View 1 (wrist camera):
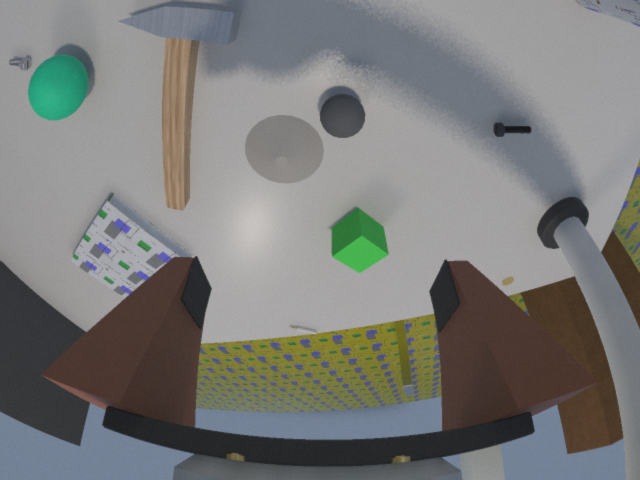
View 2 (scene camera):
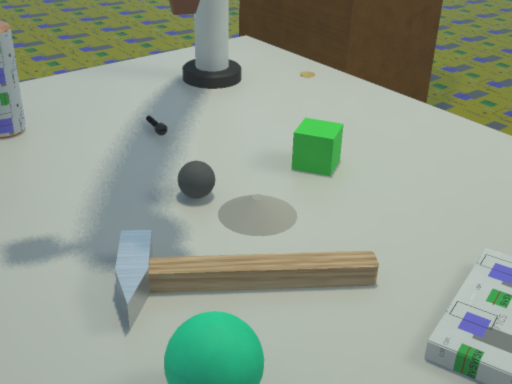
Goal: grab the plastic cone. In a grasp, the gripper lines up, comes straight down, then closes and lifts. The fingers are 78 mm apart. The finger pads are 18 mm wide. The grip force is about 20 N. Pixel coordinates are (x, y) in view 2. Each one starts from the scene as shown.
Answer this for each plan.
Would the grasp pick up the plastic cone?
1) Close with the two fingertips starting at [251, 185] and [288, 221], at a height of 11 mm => No
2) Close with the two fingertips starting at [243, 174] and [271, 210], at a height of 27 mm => No
